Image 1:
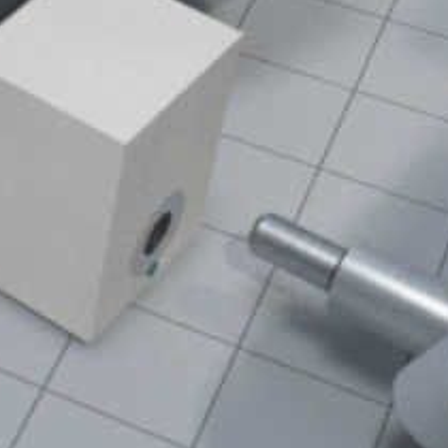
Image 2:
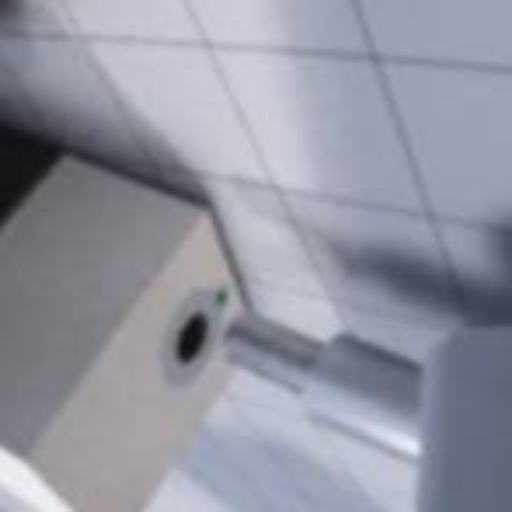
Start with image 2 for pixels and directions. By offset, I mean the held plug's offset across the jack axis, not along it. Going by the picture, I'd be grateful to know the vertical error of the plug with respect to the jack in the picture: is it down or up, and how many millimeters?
Up, 2 mm
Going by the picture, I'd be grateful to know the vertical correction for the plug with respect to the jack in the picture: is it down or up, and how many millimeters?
Down, 2 mm
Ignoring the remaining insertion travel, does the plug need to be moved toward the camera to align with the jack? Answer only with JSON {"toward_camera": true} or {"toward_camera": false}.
{"toward_camera": false}
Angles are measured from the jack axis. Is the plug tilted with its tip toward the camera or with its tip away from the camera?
It's tilted 2° with its tip away from the camera.
